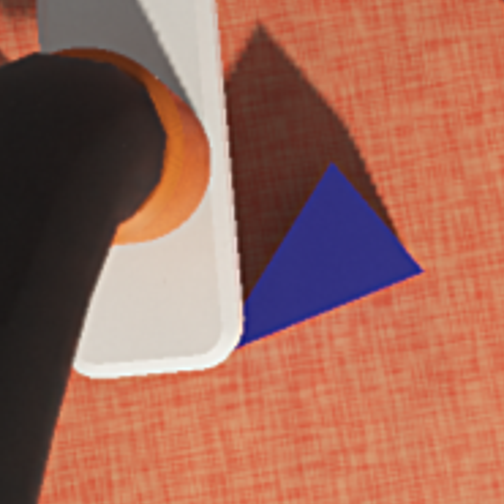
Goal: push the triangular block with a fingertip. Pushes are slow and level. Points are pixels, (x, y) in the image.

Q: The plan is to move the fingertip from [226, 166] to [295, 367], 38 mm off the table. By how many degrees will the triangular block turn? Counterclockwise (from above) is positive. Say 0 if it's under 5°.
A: 40
